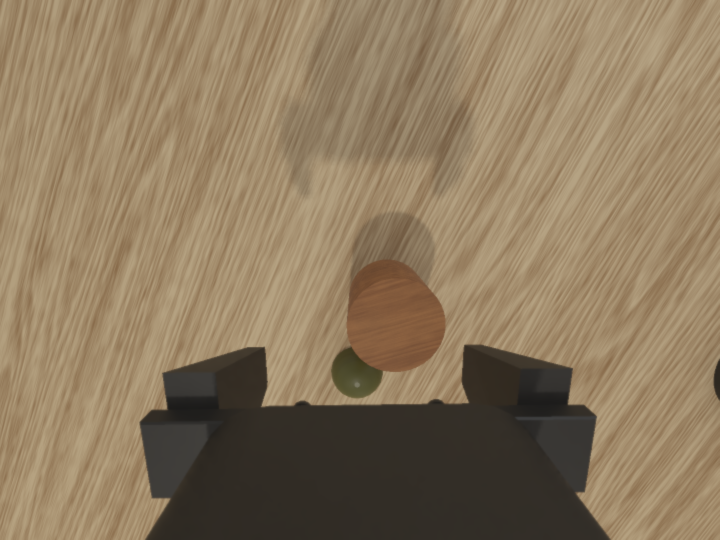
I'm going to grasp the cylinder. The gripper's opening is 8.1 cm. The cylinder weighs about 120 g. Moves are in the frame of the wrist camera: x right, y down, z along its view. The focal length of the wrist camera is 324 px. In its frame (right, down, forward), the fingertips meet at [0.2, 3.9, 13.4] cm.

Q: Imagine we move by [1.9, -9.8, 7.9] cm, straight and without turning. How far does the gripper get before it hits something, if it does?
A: All the way

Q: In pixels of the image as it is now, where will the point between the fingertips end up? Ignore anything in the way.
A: [391, 181]

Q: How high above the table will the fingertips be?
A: 3.9 cm
